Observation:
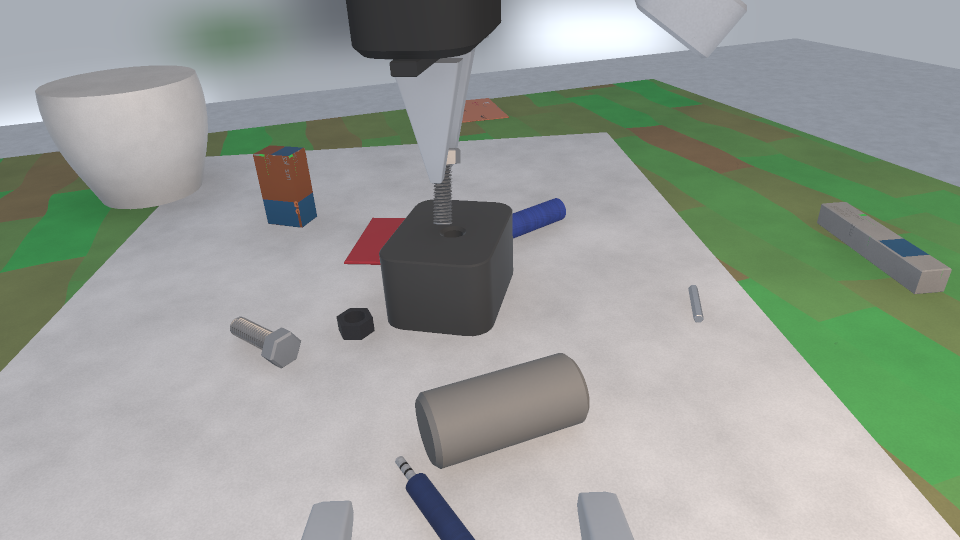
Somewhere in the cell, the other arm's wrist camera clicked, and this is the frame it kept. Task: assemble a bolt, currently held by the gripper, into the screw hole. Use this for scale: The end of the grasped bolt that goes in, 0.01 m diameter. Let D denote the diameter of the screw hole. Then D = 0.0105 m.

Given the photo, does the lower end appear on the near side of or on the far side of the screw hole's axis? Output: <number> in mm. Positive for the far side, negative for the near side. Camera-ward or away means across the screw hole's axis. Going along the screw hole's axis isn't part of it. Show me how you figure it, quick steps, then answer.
Lower end at (442, 223), screw hole at (452, 231)
Gap along the axis ≈ 4.2 mm
Pushed straight in, it lands at (443, 230)
Its miss has a component of 1.5 px to the far side
Scale that way ≈ 0.83 px/mm
Offset = 1.5 / 0.83 = 1.8 mm
So: 1.8
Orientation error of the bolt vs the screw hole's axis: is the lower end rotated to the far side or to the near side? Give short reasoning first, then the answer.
If it were straight, the bolt would be seen about 66° from end-on
It's seen about 83° from end-on
Its tail end leans 83 - 66 = 17° to the far side, so its lower end points to the near side
So: Near side
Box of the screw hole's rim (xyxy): [442, 227, 463, 236]
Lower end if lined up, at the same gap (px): (452, 224)
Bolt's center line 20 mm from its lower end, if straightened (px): (440, 186)
